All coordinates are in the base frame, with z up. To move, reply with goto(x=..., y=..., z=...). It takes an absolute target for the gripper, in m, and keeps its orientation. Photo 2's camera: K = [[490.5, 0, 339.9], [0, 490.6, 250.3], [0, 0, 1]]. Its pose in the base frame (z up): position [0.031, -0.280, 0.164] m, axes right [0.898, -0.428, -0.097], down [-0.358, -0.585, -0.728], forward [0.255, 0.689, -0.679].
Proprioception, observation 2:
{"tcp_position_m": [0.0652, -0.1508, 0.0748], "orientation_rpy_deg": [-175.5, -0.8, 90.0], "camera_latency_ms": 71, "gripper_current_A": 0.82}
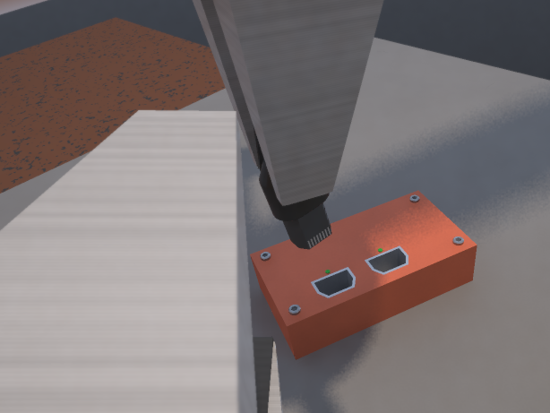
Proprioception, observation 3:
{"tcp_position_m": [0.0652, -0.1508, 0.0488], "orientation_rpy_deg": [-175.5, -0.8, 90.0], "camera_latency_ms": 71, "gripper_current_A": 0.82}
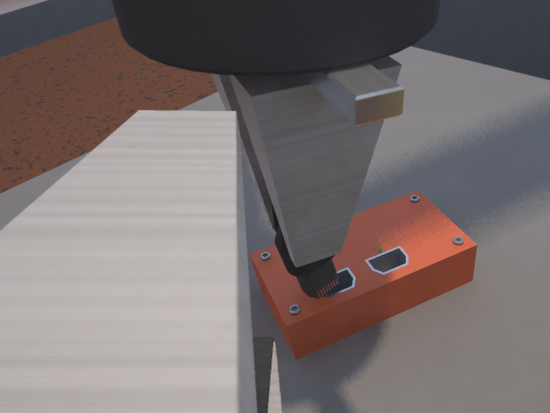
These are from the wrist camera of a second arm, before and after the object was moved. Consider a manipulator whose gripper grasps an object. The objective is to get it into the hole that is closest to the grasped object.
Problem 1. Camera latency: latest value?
71 ms

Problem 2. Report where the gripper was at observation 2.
[0.0652, -0.1508, 0.0748]

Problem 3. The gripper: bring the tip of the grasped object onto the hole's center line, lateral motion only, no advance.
goto(x=0.0704, y=-0.1513, z=0.0488)
